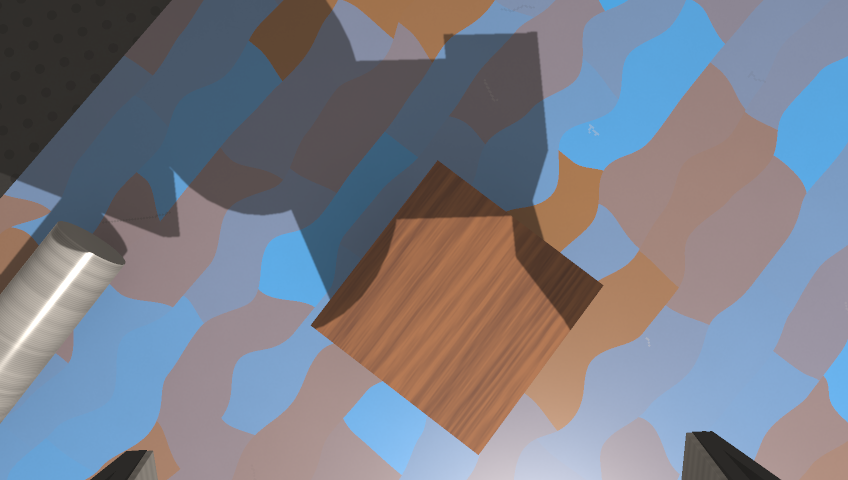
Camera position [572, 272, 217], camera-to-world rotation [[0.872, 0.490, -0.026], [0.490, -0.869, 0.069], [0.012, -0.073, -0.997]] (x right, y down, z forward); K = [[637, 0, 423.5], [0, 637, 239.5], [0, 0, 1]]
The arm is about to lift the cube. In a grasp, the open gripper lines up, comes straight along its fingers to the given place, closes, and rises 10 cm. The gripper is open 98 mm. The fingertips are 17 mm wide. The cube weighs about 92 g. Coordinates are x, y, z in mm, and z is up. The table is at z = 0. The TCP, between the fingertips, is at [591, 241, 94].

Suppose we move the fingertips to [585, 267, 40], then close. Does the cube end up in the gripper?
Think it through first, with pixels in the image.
Open fingertips: [272, 330] and [627, 319]
Their height above the table: 40 mm
Way in: clear.
The fingers overlap it by 17 mm from their tips.
Width at the pads: 70 mm
Once gripped, the pads press on it about 15° from head-on.
Weight: about 92 g
Center of mass: [451, 302]
The pads can hold that.
Answer: Yes
